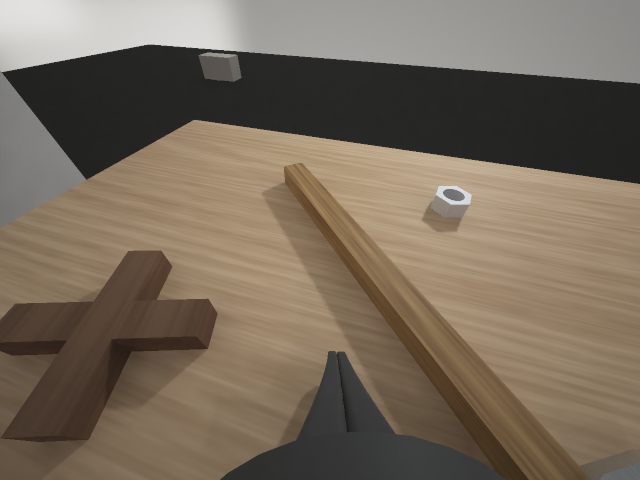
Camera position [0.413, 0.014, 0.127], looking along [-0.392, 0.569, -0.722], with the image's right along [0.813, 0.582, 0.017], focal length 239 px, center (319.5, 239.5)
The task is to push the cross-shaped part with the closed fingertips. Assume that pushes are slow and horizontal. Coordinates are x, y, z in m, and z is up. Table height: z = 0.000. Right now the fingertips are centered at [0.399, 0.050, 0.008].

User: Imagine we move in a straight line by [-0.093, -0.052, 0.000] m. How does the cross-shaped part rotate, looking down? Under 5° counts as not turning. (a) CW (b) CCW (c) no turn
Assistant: c
